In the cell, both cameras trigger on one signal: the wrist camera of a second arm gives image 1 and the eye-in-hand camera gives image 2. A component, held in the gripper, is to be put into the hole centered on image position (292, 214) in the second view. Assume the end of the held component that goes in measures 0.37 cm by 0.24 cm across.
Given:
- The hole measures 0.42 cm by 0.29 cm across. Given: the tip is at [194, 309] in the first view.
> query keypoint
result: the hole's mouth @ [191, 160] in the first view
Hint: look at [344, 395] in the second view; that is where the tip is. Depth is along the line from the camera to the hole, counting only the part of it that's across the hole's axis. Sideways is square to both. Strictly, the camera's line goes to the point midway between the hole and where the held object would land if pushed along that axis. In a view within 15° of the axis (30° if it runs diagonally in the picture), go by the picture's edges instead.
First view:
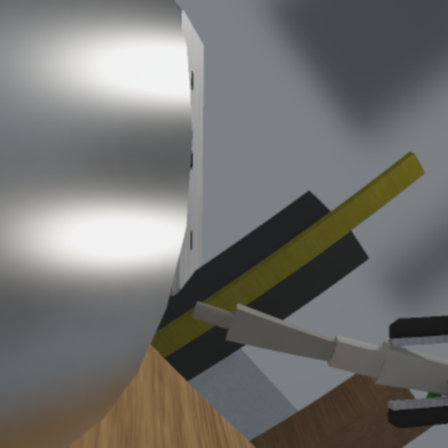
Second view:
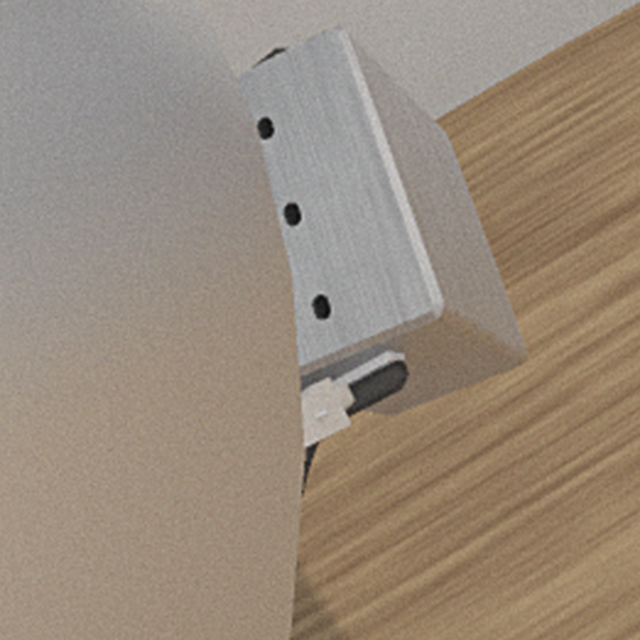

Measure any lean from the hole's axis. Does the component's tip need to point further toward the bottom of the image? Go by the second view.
Yes
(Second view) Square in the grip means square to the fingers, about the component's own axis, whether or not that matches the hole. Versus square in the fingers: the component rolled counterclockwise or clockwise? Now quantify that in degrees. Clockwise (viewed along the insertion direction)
counterclockwise, 22.2°
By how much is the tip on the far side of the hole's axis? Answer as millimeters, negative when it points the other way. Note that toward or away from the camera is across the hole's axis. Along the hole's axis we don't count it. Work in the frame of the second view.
-20.9
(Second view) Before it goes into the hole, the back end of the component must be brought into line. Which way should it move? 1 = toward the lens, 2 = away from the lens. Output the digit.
2
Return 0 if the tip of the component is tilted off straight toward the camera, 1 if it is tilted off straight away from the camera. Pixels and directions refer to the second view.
1
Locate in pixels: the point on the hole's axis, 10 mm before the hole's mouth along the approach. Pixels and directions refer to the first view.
[240, 160]
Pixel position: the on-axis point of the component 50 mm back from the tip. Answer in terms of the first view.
[415, 370]
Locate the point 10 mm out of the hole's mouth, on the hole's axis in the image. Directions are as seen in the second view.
[263, 197]
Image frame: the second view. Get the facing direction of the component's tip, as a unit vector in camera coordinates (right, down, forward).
[0.24, -0.21, 0.95]
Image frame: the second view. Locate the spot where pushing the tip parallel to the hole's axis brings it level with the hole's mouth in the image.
[346, 396]
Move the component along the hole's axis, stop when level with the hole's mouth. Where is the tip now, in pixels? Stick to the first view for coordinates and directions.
[191, 309]
